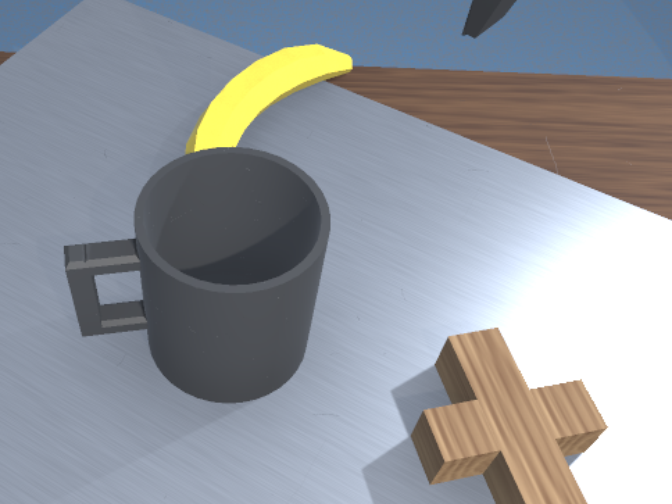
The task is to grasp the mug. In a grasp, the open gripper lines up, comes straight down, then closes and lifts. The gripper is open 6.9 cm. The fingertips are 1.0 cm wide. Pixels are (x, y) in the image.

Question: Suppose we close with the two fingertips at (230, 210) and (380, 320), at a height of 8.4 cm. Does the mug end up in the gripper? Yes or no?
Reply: No
